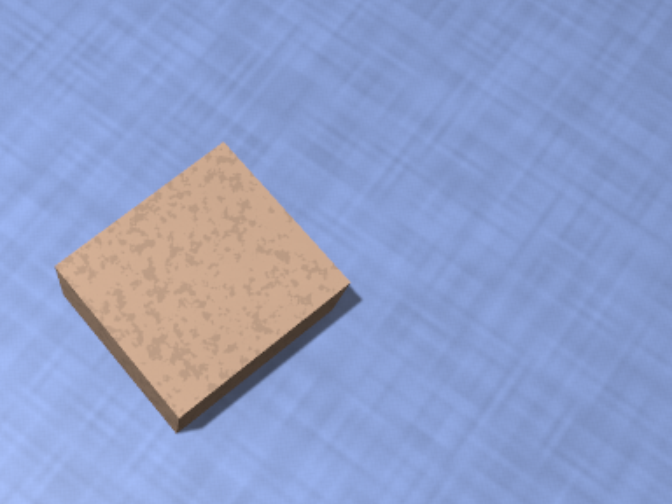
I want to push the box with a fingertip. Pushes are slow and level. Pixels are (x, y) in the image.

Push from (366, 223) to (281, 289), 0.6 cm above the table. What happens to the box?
It slides, and turns clockwise by about 10° (seen from above).
